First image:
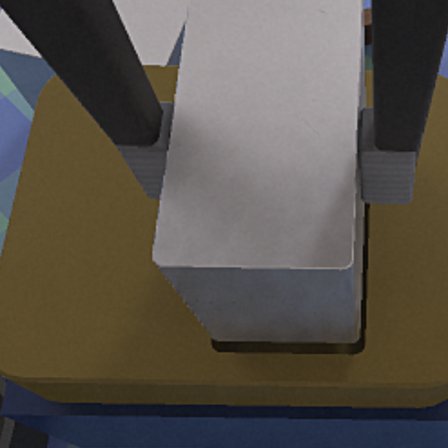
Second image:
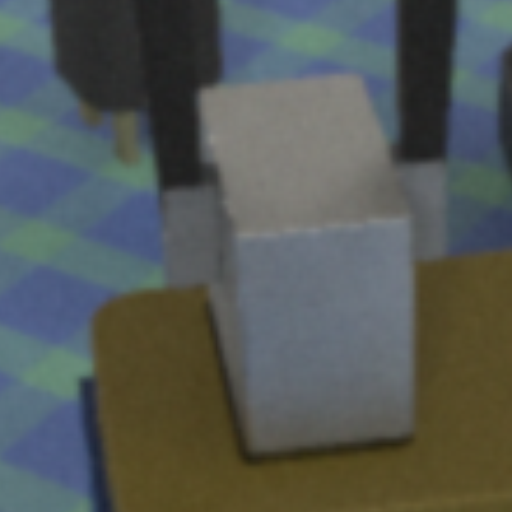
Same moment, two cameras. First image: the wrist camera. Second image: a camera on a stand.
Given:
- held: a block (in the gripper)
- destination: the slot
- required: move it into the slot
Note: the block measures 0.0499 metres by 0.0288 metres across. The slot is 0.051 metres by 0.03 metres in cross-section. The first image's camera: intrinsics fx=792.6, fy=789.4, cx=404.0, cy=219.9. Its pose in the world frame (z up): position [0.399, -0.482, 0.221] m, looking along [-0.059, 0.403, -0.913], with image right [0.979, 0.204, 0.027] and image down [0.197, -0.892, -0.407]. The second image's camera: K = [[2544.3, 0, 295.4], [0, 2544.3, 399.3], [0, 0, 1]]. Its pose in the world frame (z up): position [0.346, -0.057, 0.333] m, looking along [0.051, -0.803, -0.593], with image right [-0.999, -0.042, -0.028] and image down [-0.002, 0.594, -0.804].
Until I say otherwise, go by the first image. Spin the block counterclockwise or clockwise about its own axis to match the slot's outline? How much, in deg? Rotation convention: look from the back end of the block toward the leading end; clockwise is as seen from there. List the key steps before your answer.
Across its leading end, its midline runs from [222, 221] to [363, 224]
Matched to the slot, that would run from [222, 221] to [363, 224]
So it's rolled about 0°
=> 0°
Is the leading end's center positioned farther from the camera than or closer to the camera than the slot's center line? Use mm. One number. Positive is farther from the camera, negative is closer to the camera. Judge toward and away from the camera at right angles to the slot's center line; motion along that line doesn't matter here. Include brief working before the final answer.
The first image: leading end at [293, 223], slot at [296, 232]
The second image: leading end at [308, 362], slot at [305, 369]
Let g be the gap along the axis, d the offset away from the first image's camera, and s the offset to the right in the first image
s ≈ -0.1 mm
In the first image it looks 2.0 mm out along the axis: 0.4 g + 0.91 d = 2.0
In the second image it looks 1.3 mm out along the axis: 0.81 g - 0.53 d - 0.24 s = 1.3
Solving: g = 2.3 mm, d = 1.2 mm
=> 1.2
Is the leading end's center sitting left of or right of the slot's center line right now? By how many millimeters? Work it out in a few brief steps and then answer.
Leading end at [293, 223], slot at [296, 232]
Gap along the axis ≈ 2.4 mm
Pushed straight in, it lands at [294, 227]
Its miss has a component of 0.5 px left
Scale that way ≈ 4.87 px/mm
Offset = 0.5 / 4.87 = 0.1 mm
=> 0.1 mm left
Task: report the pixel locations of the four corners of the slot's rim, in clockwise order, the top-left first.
[235, 125], [371, 128], [365, 354], [210, 352]
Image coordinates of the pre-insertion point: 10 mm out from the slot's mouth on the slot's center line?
[291, 212]
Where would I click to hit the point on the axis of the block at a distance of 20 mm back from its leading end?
[282, 180]
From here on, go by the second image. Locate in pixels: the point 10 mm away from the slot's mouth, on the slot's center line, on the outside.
[303, 323]
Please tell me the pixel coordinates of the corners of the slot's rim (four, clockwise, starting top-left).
[203, 299], [363, 281], [416, 446], [241, 466]
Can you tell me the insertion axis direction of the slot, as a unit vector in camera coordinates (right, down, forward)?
[0.03, 0.80, 0.59]
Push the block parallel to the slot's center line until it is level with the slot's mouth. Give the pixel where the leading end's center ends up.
[308, 373]
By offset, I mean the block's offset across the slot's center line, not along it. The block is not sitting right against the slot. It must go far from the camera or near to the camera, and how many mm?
Far from the camera, by 1.0 mm.
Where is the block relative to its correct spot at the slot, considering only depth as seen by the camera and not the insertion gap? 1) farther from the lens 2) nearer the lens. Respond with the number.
2
